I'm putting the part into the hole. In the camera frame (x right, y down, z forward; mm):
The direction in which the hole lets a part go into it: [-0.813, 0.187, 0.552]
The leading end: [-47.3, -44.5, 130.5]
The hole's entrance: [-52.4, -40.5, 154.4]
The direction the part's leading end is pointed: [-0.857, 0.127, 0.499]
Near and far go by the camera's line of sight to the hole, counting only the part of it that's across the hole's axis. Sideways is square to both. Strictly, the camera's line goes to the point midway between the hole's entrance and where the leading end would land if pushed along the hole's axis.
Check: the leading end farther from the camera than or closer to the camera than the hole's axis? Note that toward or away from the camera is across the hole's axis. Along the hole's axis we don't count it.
Closer
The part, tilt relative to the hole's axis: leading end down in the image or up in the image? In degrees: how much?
5 degrees up
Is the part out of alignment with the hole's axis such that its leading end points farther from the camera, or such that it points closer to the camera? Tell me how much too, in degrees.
1 degree closer
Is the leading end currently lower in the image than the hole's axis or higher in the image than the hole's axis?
Higher
